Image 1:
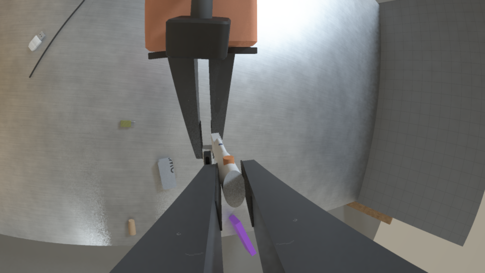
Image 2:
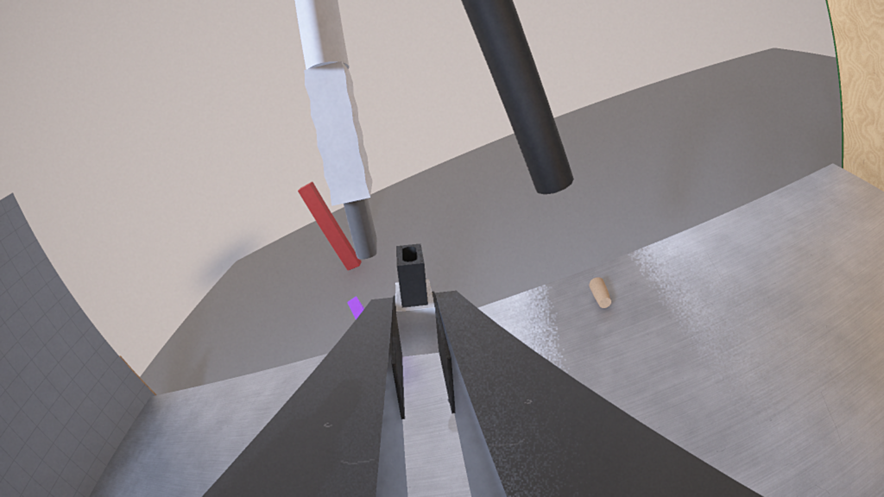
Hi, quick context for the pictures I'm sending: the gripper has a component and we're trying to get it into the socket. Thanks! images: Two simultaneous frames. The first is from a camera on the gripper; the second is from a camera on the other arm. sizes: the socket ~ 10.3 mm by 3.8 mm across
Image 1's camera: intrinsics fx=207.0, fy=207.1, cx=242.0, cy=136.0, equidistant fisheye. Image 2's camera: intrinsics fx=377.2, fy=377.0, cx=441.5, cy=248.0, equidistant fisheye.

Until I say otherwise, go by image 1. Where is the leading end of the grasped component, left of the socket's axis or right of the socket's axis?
Right
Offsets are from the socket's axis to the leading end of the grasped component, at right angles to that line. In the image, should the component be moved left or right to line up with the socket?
Left
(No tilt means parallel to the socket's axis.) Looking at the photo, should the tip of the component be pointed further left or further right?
It should be pointed further right.
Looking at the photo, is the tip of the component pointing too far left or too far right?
It's pointing too far left.
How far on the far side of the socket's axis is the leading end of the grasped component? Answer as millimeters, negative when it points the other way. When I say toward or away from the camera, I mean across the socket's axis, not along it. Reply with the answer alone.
-25.8
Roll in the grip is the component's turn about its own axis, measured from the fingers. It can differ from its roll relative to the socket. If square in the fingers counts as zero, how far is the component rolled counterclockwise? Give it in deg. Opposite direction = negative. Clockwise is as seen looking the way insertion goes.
-2
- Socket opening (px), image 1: x=207, y=161
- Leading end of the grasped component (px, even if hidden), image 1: x=214, y=138
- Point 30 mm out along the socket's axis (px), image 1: x=206, y=176
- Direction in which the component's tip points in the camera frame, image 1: [-0.23, -0.26, 0.94]
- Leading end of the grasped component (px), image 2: x=367, y=248
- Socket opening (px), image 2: x=409, y=253
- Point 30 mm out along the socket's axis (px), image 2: x=398, y=135
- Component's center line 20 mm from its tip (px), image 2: x=342, y=139
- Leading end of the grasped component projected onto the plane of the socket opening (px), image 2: x=376, y=306
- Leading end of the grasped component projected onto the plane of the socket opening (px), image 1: x=214, y=134
